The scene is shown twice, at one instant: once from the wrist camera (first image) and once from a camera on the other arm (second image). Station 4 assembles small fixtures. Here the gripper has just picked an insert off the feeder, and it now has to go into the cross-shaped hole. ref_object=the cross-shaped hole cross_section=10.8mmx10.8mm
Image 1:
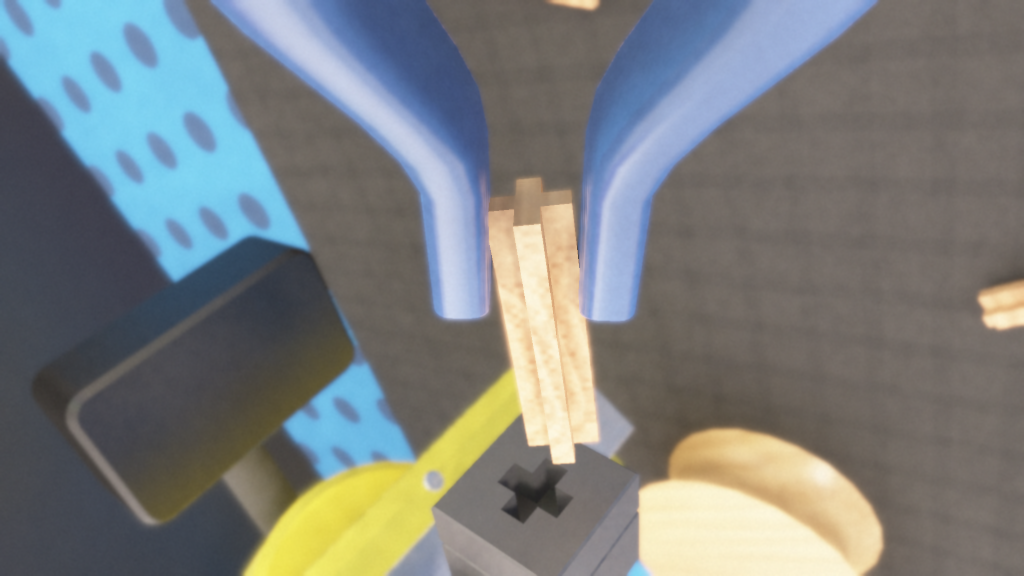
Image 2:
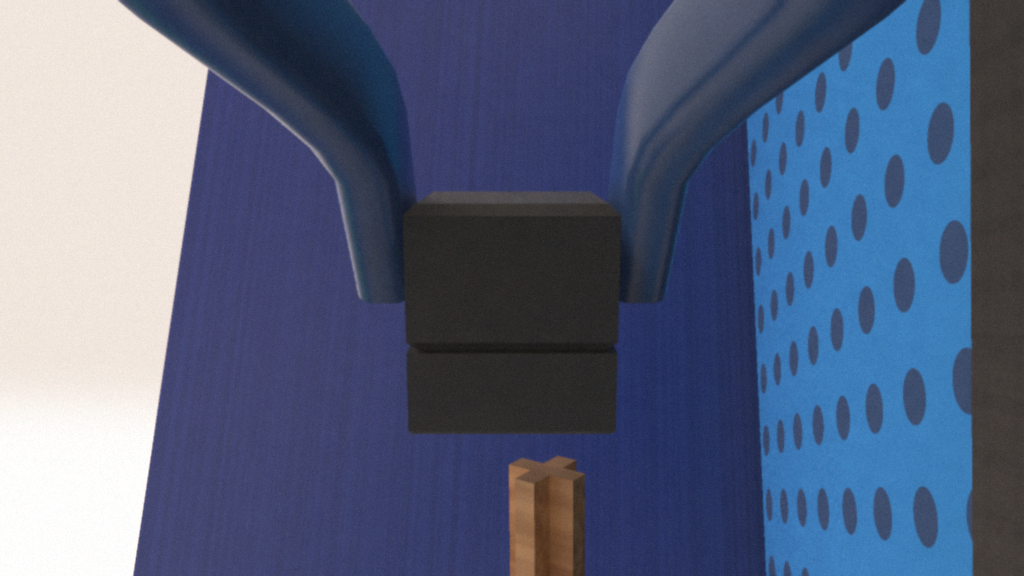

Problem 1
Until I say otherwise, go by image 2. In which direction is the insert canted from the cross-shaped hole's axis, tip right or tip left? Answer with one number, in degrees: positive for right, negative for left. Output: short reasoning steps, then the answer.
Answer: Tip at [546, 469]
10 mm back along its center line: [546, 545]
If it were straight, that would be at [545, 543]
The difference has a component of 0.9 px right
At about 7.95 px/mm, that's 0.9 / 7.95 = 0.1 mm
Its back end leans asin(0.1 / 10) = 1° that way, so its tip points left
Final answer: -1
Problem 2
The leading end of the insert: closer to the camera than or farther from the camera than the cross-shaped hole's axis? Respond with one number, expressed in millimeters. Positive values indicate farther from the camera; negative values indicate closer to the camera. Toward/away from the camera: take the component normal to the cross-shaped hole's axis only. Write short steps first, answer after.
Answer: Image 2: tip at [546, 469], cross-shaped hole at [511, 401]
Image 1: tip at [563, 435], cross-shaped hole at [534, 489]
Let g be the gap along the axis, d the offset away from image 2's camera, and s the offset to the right in image 2
s ≈ 4.2 mm
In image 2 it looks 8.3 mm out along the axis: 0.95 g - 0.32 d + 0.01 s = 8.3
In image 1 it looks 5.0 mm across the axis (right is positive): 0.73 d + 0.68 s = 5.0
Solving: g = 9.7 mm, d = 2.9 mm
Final answer: 2.9
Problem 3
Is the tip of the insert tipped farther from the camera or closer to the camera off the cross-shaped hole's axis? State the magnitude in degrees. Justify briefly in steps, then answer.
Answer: Tip at [546, 469]
10 mm back along its center line: [546, 545]
If it were straight, that would be at [545, 543]
The difference has a component of 2.0 px closer to the camera
At about 4.05 px/mm, that's 2.0 / 4.05 = 0.5 mm
Its back end leans asin(0.5 / 10) = 3° that way, so its tip points farther from the camera
Final answer: Farther, 3°
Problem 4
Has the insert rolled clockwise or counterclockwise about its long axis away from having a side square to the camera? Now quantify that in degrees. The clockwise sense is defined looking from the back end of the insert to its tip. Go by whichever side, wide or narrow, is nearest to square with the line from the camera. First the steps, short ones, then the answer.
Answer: Across its tip, its midline runs from [515, 461] to [579, 477]
Square to the camera, that would run from [508, 468] to [584, 469]
So it's rolled about 34° counterclockwise
Final answer: Counterclockwise, 34°
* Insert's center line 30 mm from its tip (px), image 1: [536, 260]
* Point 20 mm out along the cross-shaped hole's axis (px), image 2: [511, 557]
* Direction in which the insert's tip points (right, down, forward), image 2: [-0.01, -0.99, -0.14]
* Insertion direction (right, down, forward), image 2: [0.00, -0.98, -0.19]
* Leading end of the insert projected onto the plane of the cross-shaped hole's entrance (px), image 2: [547, 393]
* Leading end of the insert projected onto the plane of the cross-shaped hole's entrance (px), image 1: [568, 478]
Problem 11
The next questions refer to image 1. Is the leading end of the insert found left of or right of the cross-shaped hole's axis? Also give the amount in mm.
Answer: Right, 5.0 mm
